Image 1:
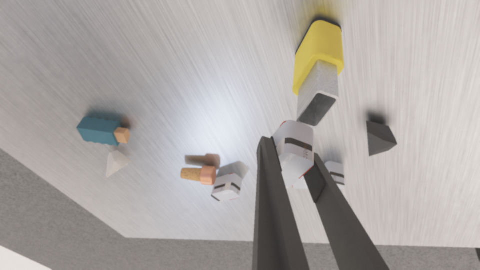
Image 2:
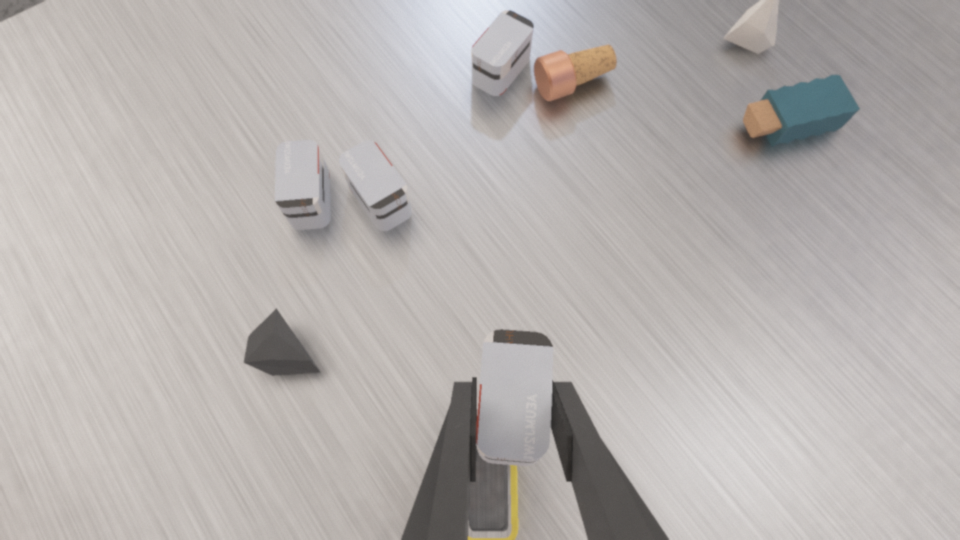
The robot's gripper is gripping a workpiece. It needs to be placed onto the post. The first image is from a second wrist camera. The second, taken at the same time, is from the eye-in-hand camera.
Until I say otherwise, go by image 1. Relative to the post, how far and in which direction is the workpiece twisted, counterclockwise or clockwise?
It's twisted 4.6° clockwise.
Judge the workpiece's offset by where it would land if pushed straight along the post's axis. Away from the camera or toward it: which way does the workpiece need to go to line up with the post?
toward
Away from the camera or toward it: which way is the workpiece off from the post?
away
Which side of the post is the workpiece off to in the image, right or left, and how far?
Left, 14.0 mm
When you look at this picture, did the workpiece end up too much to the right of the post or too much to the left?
left
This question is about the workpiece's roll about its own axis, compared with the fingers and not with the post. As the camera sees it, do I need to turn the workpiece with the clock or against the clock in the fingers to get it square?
against
